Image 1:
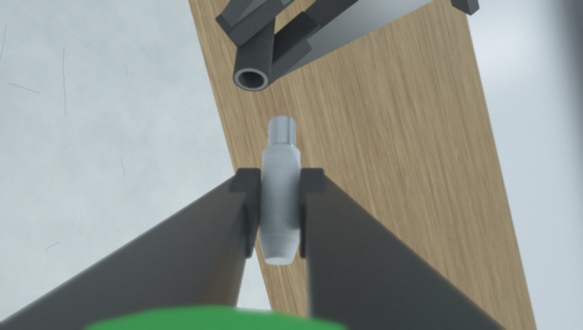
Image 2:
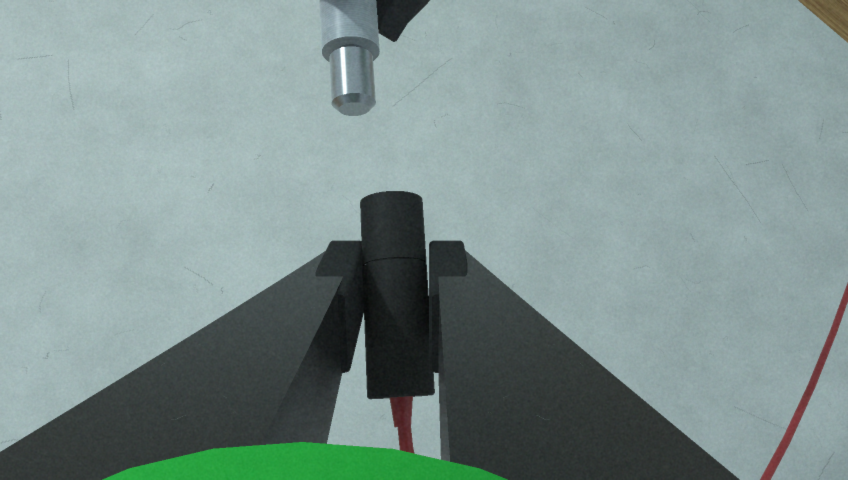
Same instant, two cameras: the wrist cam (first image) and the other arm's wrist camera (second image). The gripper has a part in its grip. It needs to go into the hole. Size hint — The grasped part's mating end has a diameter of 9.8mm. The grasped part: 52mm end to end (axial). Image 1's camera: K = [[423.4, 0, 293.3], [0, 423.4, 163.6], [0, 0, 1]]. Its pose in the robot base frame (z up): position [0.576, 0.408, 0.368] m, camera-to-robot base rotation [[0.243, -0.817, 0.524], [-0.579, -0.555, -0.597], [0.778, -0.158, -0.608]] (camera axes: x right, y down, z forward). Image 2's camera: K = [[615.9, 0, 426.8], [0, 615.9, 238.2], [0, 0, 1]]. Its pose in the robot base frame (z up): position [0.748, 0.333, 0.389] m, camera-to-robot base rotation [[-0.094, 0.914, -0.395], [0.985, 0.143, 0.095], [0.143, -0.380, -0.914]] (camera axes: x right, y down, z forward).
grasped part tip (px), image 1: (282, 120)
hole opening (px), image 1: (251, 79)
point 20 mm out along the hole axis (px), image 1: (246, 122)
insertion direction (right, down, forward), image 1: [0.05, -0.88, 0.48]
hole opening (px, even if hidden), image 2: (391, 201)
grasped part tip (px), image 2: (354, 109)
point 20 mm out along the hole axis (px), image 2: (387, 122)
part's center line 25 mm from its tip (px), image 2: (348, 9)
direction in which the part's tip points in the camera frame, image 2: [0.08, 0.97, -0.23]
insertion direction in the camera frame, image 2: [0.06, 0.96, -0.26]
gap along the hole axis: 18.0 mm
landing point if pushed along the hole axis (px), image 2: (356, 186)
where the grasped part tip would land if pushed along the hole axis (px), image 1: (285, 81)
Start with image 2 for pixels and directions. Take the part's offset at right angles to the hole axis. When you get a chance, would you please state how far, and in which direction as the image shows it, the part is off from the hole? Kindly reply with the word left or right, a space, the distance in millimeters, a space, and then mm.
left 7.5 mm
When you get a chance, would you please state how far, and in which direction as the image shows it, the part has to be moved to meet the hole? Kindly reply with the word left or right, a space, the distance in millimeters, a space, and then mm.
right 7.5 mm
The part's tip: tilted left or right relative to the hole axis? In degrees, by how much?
right, 1°
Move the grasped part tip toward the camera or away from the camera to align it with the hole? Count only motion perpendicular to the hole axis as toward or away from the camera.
away
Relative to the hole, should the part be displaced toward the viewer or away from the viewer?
Away from the viewer
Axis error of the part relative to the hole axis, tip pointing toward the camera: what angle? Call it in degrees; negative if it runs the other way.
-2
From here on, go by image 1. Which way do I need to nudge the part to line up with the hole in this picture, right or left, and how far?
Left, 13.1 mm
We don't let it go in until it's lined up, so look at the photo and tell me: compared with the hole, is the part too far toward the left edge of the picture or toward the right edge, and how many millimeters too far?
Toward the right edge, 13.1 mm
